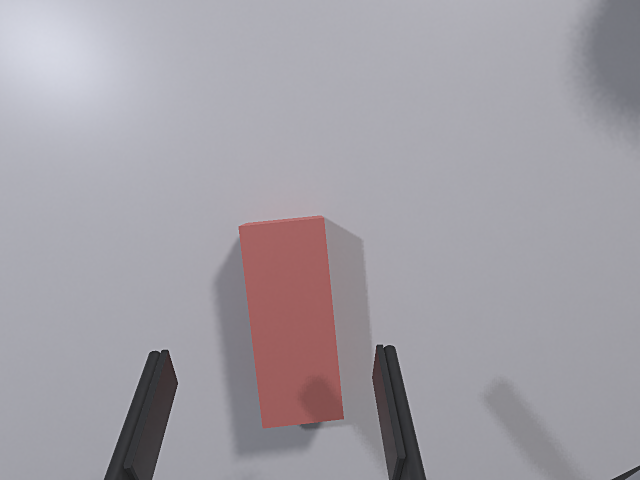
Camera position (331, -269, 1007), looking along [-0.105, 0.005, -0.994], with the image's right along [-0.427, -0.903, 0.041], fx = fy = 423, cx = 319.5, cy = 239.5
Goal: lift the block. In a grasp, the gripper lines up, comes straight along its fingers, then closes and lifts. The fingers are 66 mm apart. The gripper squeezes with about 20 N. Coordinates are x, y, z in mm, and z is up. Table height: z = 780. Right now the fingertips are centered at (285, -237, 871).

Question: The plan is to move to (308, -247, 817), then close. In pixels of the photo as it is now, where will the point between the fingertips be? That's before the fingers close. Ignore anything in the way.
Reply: (280, 263)

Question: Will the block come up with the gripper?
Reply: No

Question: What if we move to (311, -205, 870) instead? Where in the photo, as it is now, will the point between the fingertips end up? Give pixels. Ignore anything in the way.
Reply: (151, 337)

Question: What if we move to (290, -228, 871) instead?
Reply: (244, 363)

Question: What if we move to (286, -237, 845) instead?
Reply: (278, 336)

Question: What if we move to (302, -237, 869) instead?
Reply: (253, 316)

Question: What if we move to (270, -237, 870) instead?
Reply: (295, 402)

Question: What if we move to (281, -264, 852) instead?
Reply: (347, 324)

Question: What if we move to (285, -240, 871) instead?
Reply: (281, 360)

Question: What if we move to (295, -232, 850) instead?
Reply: (255, 325)
